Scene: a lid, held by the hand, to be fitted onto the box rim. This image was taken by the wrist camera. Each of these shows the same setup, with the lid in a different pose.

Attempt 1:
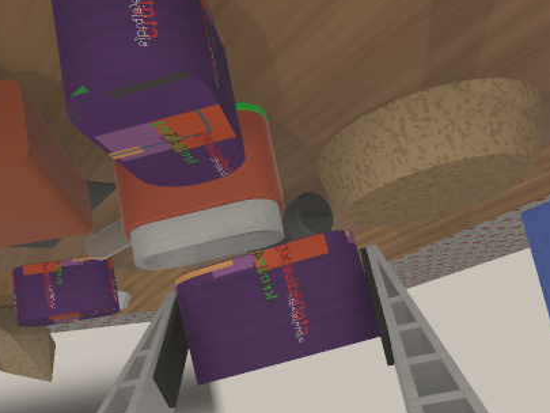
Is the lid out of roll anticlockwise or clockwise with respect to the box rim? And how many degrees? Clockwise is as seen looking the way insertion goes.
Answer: 0 deg
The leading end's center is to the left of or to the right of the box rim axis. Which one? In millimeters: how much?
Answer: Right, 15 mm
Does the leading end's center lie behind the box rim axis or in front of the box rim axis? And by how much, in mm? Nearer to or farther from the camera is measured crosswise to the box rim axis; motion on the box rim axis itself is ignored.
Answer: In front, 15 mm
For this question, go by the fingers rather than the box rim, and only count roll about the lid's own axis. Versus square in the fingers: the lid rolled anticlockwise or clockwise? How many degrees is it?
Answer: Clockwise, 2 deg
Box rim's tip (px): (210, 251)
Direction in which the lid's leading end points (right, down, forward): [-0.26, -0.96, 0.13]

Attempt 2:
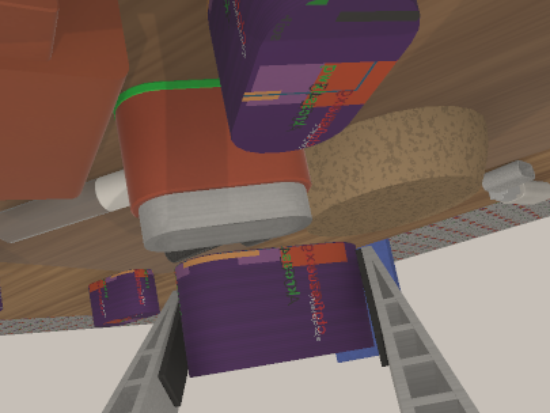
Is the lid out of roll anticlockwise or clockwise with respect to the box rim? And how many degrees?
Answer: Clockwise, 4 deg
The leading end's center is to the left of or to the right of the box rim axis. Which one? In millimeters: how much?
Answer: Right, 9 mm
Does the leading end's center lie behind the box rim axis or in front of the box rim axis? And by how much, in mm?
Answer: Behind, 2 mm
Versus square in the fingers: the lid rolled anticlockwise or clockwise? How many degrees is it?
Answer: Clockwise, 28 deg
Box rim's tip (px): (230, 234)
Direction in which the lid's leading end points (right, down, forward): [-0.16, -0.98, 0.13]

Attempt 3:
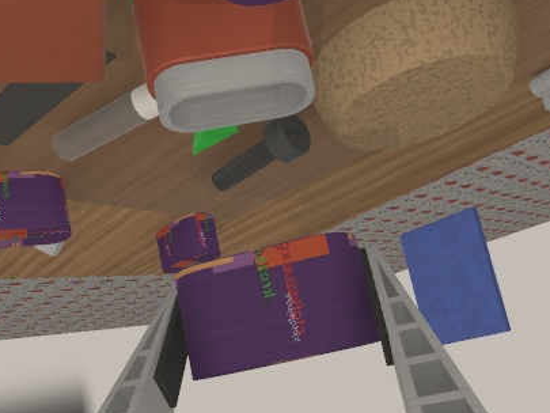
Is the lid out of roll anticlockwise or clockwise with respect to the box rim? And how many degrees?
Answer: Anticlockwise, 13 deg
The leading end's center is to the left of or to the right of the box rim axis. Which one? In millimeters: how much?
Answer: Left, 2 mm
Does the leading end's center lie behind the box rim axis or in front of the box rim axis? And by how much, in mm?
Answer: In front, 2 mm
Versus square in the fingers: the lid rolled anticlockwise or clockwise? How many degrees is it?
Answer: Clockwise, 1 deg
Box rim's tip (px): (238, 107)
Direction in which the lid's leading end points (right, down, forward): [-0.20, -0.97, 0.16]

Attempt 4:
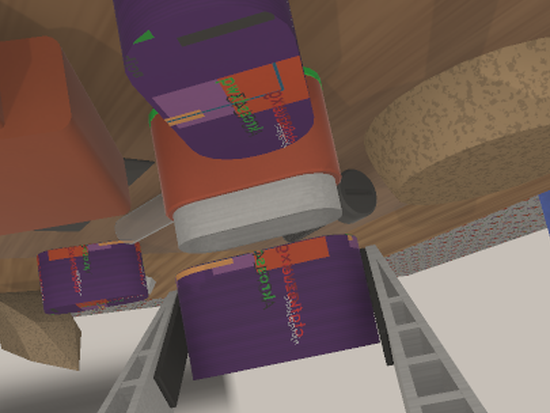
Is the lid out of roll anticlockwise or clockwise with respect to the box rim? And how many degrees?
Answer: 0 deg
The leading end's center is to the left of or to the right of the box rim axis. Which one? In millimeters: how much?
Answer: 0 mm
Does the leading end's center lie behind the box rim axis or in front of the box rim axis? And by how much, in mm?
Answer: 0 mm
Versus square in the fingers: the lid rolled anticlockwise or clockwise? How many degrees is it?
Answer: 0 deg
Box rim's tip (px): (260, 232)
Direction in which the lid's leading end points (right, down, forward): [-0.20, -0.97, 0.13]

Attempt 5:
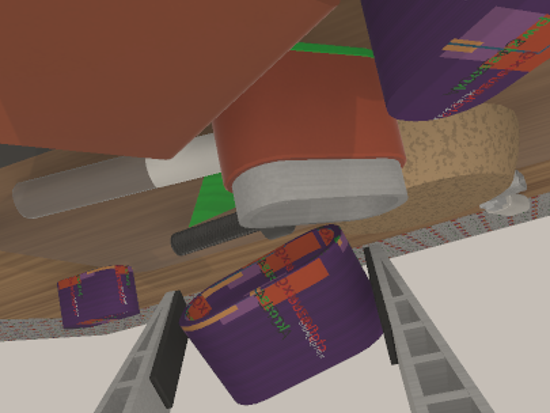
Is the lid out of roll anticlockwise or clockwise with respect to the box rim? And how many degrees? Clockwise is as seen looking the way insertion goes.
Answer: Anticlockwise, 34 deg
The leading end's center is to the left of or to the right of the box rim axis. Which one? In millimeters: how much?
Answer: Left, 22 mm
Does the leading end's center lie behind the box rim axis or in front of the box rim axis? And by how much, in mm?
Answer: Behind, 9 mm
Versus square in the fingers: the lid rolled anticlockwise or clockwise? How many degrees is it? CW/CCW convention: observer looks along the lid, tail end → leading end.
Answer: Clockwise, 4 deg
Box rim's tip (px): (326, 211)
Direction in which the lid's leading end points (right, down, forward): [-0.50, -0.80, -0.34]

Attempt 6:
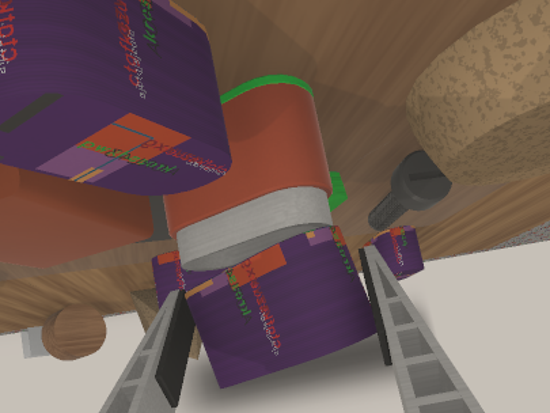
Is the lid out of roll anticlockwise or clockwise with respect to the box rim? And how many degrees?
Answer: Anticlockwise, 8 deg
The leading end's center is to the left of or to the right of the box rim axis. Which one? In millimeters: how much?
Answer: 0 mm
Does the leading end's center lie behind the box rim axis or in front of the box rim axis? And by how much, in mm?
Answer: 0 mm
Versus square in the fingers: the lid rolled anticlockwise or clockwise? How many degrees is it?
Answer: Anticlockwise, 30 deg
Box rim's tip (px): (254, 249)
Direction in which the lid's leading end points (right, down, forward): [-0.37, -0.93, 0.06]

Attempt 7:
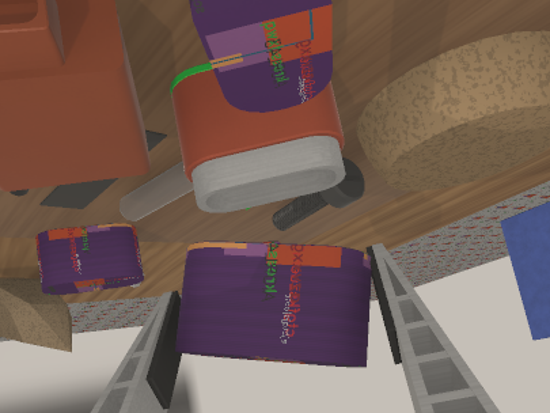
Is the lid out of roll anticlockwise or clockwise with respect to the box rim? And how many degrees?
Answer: Anticlockwise, 2 deg
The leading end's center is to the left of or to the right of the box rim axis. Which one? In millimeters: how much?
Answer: Left, 2 mm
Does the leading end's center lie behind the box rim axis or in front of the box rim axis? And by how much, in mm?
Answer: In front, 13 mm
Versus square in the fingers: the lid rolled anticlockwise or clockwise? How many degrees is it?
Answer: Clockwise, 2 deg
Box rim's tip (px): (271, 190)
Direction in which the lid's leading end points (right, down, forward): [0.08, -0.98, 0.17]

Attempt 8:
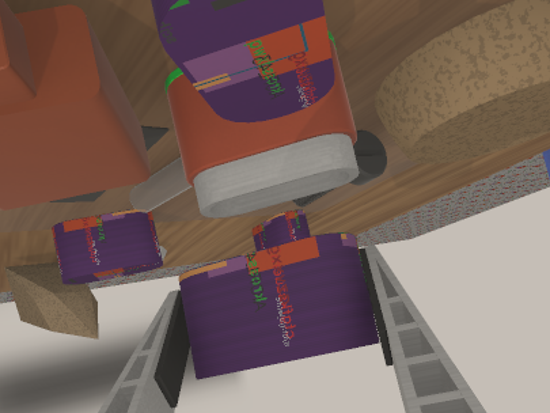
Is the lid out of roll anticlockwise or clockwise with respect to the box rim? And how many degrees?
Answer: Anticlockwise, 8 deg
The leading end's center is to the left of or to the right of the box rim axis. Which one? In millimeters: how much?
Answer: Left, 8 mm
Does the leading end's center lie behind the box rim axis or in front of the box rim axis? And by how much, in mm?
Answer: In front, 4 mm
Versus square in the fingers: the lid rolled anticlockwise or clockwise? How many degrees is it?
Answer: Anticlockwise, 9 deg
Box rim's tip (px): (279, 194)
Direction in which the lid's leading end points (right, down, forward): [-0.20, -0.97, 0.13]
